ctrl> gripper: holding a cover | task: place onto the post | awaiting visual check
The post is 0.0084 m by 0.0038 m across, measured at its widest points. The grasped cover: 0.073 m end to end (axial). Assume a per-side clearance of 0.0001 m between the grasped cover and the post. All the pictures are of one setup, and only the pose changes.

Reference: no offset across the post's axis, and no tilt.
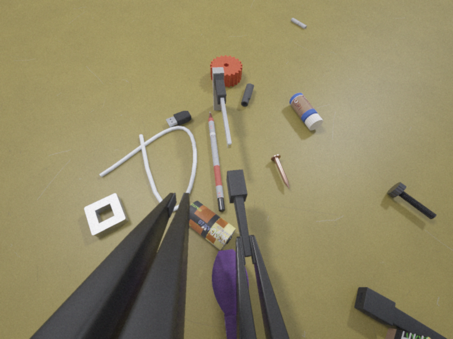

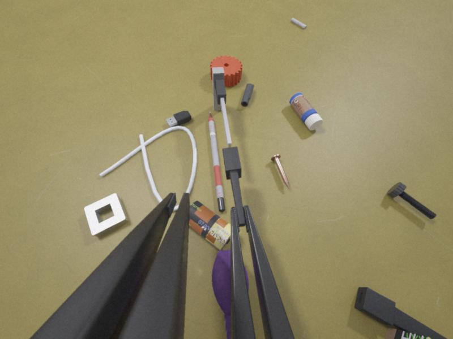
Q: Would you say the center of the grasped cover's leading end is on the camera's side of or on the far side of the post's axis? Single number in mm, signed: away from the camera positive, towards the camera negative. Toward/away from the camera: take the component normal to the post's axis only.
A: -2
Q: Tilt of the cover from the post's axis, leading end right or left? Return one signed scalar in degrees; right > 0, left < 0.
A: 0.0
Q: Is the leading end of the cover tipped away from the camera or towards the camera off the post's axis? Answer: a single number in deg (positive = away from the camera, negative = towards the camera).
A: 0.0
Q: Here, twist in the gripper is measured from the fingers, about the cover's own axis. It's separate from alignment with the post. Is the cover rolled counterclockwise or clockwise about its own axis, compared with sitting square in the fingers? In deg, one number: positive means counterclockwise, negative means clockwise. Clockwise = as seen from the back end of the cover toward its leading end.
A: 5.5

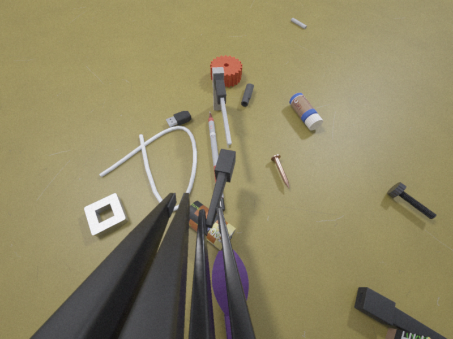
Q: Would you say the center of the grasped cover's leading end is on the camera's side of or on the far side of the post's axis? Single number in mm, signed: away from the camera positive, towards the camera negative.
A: -1
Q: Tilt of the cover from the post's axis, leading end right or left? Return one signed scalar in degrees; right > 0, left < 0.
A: 20.3
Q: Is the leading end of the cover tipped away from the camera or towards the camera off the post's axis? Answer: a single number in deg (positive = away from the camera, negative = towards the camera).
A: 3.3
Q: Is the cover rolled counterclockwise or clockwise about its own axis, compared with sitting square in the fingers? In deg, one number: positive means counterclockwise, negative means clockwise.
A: -3.6
